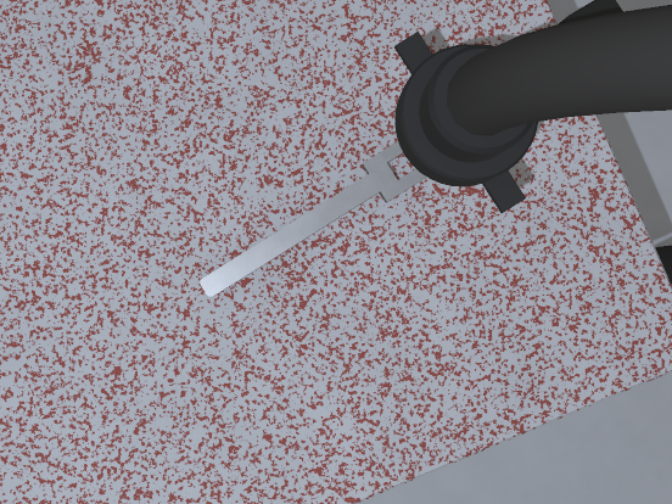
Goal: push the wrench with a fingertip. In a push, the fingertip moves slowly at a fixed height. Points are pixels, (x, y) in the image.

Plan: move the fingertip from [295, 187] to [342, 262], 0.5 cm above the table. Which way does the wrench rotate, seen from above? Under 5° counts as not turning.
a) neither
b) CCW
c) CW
b
